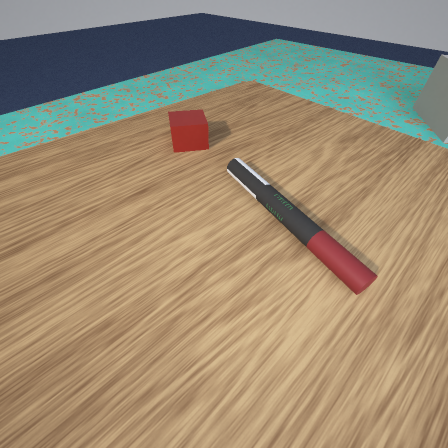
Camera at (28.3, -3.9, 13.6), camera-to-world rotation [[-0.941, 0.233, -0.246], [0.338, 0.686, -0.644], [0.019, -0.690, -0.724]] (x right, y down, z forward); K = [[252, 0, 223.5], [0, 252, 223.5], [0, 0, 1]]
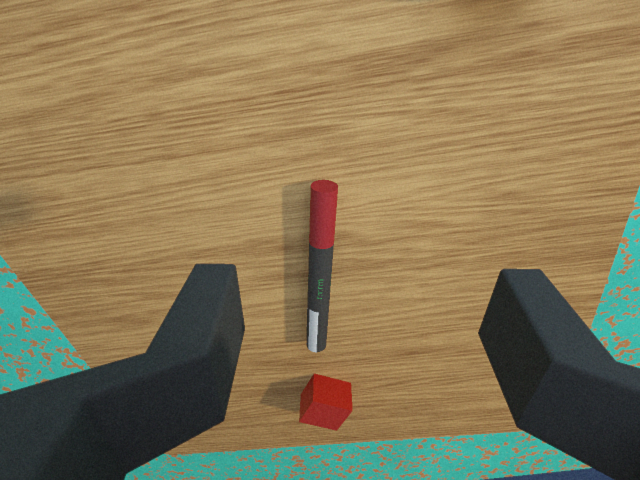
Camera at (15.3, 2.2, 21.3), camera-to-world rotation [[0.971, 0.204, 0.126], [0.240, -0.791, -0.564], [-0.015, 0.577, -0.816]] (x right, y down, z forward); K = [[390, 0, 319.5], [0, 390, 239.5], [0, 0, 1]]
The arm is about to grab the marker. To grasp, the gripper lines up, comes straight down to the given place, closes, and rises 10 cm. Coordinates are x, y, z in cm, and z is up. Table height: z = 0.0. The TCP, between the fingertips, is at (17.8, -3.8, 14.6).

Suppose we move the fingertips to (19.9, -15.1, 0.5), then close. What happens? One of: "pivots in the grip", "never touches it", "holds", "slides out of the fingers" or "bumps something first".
holds
